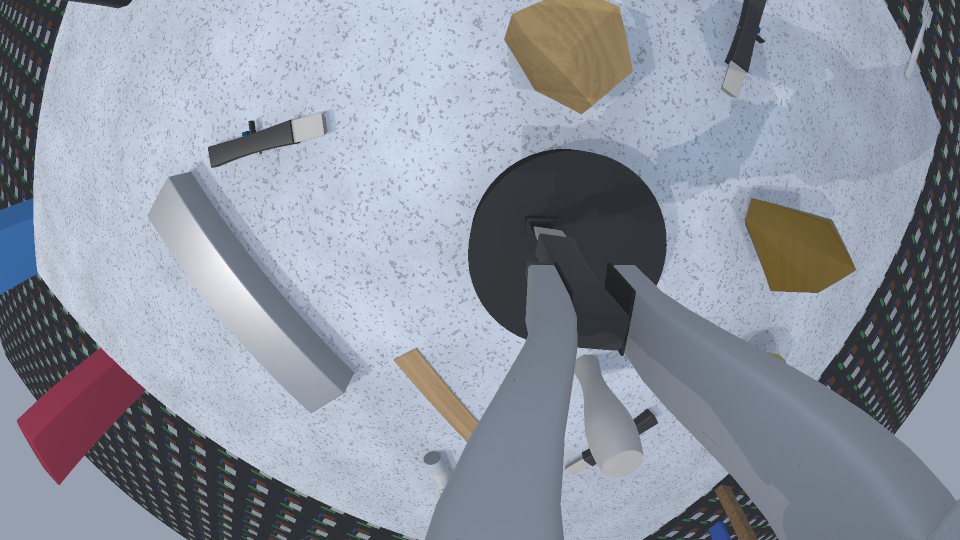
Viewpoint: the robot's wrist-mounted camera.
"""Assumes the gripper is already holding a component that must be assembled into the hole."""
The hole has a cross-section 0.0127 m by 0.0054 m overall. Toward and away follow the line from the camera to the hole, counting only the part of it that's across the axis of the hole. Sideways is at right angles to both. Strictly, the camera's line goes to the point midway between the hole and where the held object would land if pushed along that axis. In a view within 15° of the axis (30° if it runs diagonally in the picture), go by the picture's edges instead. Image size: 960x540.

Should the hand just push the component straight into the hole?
No. Turn the component 7° counterclockwise, as seen from its back end. Then slide it straight in.
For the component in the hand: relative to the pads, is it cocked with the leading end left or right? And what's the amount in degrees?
right, 1°
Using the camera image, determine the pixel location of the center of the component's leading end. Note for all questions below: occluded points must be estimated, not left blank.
(547, 234)
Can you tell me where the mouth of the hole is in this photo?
(543, 227)
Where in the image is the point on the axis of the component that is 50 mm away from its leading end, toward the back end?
(572, 280)
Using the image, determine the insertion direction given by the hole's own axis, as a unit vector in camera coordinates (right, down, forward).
[0.01, -0.35, 0.94]
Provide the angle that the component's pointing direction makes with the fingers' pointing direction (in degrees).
1°
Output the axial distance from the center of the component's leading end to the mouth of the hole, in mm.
11 mm
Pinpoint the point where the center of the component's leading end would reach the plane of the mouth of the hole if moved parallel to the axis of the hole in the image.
(543, 227)
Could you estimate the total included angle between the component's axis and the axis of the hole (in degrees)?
1°
